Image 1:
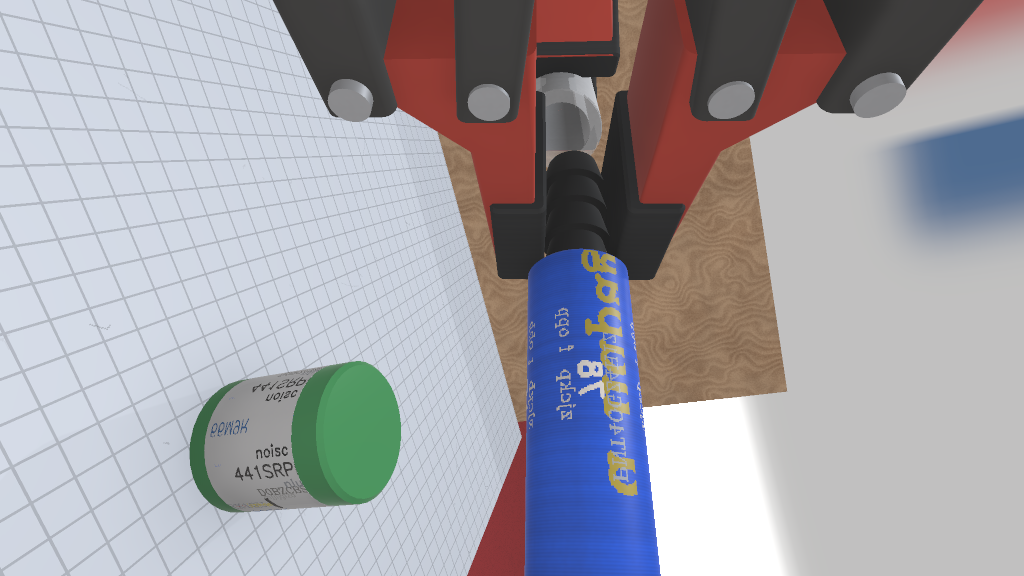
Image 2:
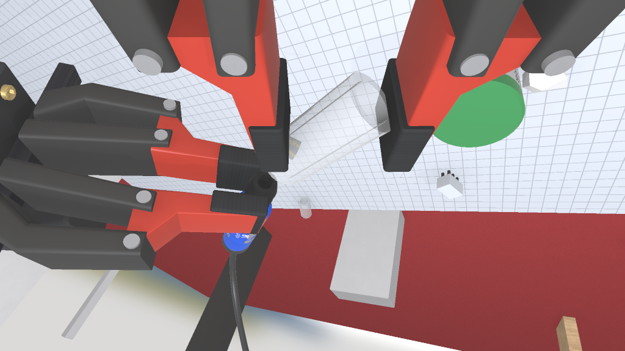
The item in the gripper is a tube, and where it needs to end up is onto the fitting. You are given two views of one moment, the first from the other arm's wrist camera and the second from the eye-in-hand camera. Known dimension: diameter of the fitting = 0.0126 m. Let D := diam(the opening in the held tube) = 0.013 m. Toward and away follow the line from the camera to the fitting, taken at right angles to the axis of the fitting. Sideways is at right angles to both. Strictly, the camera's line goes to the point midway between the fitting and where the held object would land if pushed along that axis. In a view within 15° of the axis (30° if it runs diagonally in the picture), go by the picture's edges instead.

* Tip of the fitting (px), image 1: (572, 168)
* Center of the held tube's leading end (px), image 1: (560, 131)
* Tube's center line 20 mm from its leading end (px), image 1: (558, 100)
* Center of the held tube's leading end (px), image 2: (283, 161)
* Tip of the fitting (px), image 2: (265, 181)
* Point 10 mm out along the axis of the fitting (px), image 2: (271, 170)
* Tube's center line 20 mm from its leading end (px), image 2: (319, 137)
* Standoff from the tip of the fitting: 14.5 mm
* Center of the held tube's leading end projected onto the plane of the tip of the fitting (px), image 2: (274, 179)
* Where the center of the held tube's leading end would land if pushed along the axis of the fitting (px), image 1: (562, 180)
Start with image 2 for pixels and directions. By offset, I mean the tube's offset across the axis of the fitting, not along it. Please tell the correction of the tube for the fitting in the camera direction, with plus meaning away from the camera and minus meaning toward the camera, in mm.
-2.9 mm
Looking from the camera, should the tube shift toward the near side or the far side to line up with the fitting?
Near side
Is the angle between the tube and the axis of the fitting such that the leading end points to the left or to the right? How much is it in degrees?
Left, 19 degrees
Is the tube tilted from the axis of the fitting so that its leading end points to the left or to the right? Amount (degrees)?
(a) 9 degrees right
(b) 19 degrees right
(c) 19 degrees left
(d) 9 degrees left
c
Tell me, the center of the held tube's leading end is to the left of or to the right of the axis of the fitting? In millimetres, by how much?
Right, 2.5 mm
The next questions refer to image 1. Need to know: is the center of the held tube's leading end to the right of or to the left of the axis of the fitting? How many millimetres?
Left, 2.1 mm
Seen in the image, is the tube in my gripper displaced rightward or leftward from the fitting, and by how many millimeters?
Leftward, 2.1 mm
